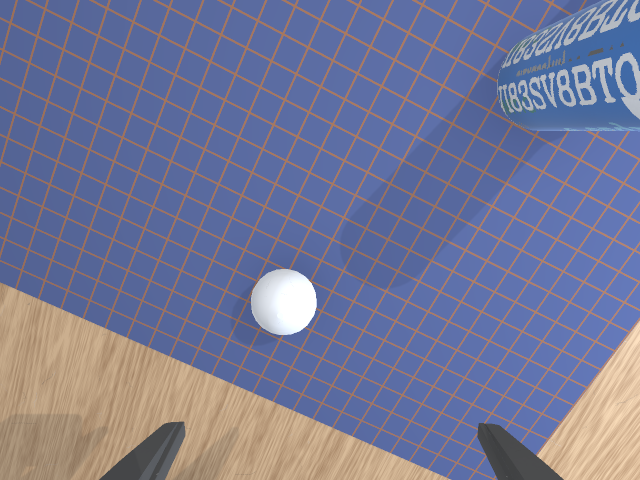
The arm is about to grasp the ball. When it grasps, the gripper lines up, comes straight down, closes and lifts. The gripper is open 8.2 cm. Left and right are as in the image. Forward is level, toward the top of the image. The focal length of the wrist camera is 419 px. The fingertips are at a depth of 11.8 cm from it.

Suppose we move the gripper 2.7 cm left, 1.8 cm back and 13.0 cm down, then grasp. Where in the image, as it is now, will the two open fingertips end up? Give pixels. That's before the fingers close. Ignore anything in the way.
(214, 303) and (352, 303)

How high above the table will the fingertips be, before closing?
2.3 cm

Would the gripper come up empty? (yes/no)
no

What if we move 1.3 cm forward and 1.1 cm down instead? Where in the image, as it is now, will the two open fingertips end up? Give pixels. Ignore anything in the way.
(194, 365) and (468, 366)

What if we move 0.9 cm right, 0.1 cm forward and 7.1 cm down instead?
(256, 317) and (442, 317)

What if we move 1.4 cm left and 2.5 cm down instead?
(168, 376) and (409, 377)
